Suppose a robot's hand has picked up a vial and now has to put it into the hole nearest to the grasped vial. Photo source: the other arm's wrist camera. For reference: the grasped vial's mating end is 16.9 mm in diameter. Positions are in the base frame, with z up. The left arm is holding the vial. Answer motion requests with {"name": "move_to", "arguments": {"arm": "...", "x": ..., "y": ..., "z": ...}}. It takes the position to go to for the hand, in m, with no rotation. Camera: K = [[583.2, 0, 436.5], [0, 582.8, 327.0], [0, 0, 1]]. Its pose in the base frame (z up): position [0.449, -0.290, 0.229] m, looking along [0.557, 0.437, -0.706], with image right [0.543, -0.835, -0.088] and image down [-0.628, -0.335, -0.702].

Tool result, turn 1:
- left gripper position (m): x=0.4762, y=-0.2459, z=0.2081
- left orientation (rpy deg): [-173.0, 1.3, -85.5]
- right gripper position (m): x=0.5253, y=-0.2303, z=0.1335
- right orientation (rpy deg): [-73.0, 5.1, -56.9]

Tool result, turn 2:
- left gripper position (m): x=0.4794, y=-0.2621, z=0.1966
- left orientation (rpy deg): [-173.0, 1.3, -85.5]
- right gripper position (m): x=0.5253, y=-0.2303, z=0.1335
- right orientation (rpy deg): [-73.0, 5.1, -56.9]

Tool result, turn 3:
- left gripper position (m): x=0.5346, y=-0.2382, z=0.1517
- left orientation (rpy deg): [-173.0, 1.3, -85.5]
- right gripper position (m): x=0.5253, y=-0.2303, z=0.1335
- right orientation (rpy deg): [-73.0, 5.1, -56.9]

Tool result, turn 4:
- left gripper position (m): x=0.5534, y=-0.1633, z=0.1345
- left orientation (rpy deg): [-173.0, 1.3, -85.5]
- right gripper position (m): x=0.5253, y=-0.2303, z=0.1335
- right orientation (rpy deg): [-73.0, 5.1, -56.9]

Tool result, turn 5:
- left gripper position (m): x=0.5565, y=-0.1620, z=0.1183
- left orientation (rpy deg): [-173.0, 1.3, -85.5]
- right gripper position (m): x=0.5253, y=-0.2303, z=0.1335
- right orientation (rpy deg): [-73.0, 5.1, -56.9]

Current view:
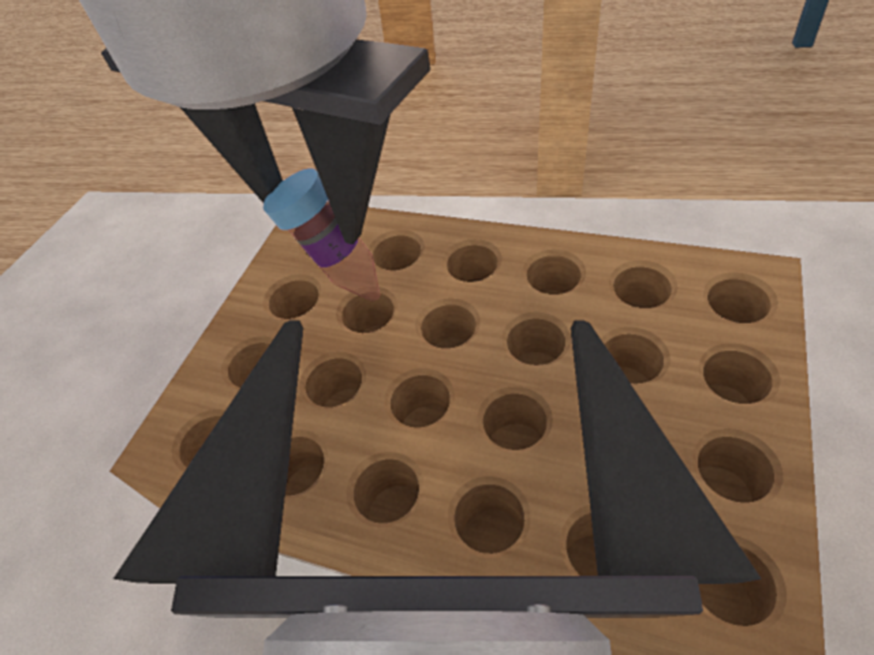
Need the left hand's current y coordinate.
-0.1620

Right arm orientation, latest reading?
[-73.0, 5.1, -56.9]

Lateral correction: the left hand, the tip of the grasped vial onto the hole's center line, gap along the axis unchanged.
{"name": "move_to", "arguments": {"arm": "left", "x": 0.5542, "y": -0.1580, "z": 0.1181}}
